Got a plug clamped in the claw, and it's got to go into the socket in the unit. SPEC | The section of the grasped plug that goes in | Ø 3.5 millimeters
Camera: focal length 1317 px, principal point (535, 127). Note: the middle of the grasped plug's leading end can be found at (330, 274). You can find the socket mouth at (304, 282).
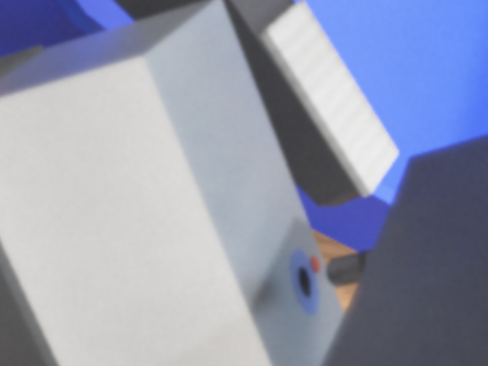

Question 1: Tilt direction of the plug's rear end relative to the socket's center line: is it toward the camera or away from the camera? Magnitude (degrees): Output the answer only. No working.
1° toward
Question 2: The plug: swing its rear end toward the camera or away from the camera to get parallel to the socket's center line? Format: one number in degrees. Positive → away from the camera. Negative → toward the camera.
1
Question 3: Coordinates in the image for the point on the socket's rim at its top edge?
(300, 266)
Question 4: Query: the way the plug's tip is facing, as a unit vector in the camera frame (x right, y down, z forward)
[-0.95, 0.24, 0.18]
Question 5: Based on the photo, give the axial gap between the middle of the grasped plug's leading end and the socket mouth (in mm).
4
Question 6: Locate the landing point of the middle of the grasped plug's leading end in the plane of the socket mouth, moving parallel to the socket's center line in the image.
(301, 281)
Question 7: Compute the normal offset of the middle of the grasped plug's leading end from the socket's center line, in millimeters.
1
